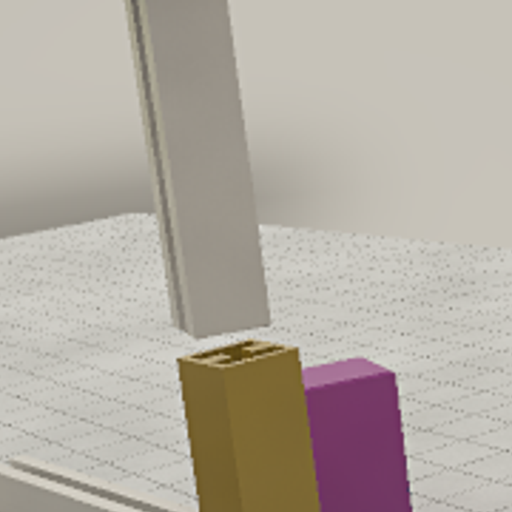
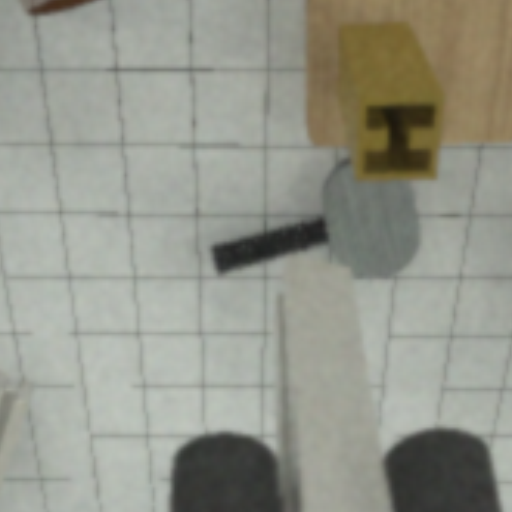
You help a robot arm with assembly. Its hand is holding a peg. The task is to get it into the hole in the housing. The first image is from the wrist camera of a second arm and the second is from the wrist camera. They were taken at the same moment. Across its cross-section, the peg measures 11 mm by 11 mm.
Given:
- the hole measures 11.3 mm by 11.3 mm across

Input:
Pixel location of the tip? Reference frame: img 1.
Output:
(221, 327)
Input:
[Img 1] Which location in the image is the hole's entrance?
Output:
(237, 352)
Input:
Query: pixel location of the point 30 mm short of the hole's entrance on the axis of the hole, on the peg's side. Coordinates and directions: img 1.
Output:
(210, 161)
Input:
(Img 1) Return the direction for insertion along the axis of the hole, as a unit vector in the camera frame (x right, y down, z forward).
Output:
[0.12, 0.97, 0.22]
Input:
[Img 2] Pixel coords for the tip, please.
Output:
(310, 288)
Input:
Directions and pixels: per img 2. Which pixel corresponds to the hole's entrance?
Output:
(399, 139)
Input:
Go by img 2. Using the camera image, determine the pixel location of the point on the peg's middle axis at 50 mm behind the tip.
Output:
(327, 466)
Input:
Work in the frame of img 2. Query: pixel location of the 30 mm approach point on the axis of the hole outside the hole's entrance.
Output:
(423, 212)
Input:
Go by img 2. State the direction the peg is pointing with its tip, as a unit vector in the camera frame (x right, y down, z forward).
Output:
[0.01, -0.64, 0.77]
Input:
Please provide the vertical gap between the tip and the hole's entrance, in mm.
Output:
9 mm
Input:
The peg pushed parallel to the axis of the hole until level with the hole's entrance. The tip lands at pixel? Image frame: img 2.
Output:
(308, 264)
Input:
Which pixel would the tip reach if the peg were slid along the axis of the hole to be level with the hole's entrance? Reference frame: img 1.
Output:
(231, 393)
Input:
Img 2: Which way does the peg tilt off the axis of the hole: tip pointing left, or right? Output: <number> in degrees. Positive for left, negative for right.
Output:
0
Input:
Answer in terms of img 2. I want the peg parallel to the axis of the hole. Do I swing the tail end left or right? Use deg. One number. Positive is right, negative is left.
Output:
0
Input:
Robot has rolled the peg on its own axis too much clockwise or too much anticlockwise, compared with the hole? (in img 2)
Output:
clockwise
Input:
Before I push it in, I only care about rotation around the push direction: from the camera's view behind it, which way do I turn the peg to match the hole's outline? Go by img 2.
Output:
Counterclockwise
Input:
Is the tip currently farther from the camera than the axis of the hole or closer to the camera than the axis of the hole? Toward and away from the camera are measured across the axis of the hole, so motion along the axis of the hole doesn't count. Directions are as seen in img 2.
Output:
farther
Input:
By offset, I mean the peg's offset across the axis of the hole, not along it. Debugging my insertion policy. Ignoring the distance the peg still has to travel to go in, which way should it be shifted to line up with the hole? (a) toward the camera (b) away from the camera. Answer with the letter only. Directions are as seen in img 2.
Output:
a
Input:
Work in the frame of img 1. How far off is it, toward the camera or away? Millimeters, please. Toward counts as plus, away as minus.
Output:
+27 mm
